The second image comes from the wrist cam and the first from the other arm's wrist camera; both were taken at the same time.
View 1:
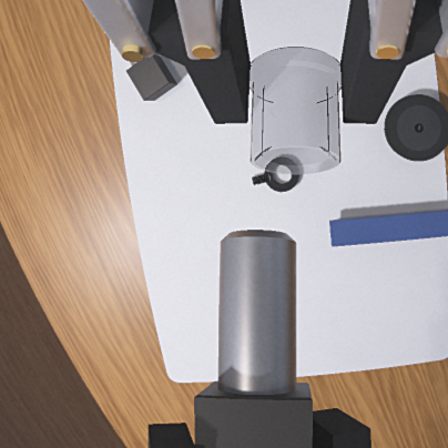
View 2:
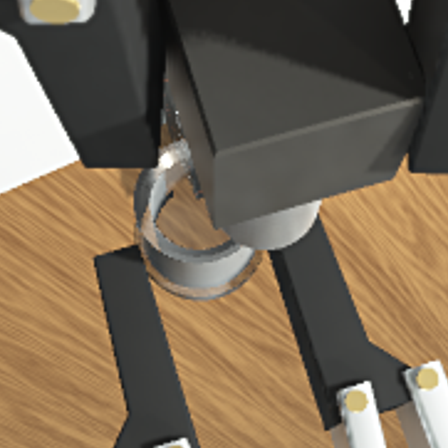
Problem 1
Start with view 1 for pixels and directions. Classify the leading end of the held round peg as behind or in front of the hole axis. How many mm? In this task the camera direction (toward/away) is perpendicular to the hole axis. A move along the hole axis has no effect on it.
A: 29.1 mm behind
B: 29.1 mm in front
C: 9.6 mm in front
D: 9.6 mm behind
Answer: C
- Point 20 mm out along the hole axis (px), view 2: (197, 166)
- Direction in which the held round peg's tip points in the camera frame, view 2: [-0.07, 0.18, 0.98]
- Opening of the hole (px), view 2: (198, 199)
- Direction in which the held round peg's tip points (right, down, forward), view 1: [0.00, -0.97, 0.26]
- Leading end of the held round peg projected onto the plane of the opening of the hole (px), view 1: (260, 149)
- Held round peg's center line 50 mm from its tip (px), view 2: (281, 87)
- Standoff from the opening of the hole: 22.3 mm
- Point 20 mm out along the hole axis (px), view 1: (295, 232)
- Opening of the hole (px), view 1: (295, 161)
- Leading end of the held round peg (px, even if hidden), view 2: (264, 200)
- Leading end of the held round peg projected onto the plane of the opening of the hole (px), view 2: (259, 234)
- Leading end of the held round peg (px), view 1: (258, 234)
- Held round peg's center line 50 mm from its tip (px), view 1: (257, 436)
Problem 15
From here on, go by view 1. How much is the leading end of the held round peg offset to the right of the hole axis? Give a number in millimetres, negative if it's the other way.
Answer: -9.5
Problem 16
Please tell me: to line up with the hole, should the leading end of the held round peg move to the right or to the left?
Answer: Right
